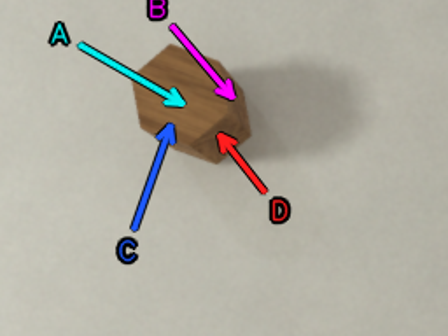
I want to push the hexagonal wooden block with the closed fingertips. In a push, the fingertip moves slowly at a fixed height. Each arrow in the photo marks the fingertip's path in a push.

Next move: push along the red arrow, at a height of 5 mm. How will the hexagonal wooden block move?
It slides along with almost no turn.

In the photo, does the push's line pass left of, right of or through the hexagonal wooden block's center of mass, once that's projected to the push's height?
Through it

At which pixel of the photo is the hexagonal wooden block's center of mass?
[195, 108]

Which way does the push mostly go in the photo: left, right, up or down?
up

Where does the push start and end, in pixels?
From [263, 191] to [220, 135]
